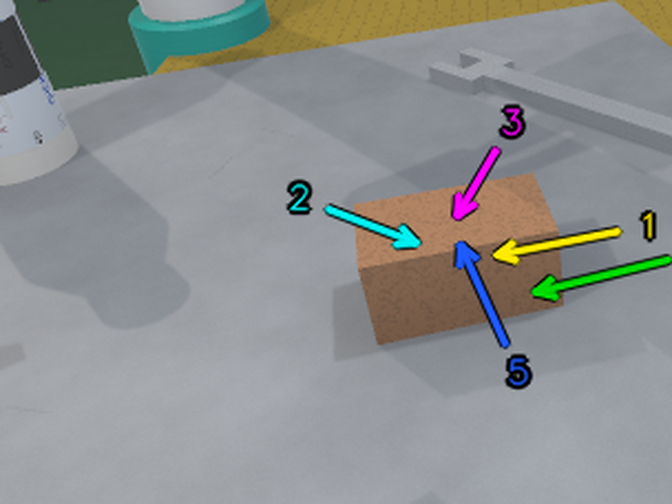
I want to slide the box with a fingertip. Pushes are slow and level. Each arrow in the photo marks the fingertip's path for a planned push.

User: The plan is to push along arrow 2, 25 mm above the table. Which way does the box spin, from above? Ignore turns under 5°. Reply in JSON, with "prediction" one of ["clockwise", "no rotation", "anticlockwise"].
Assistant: {"prediction": "anticlockwise"}
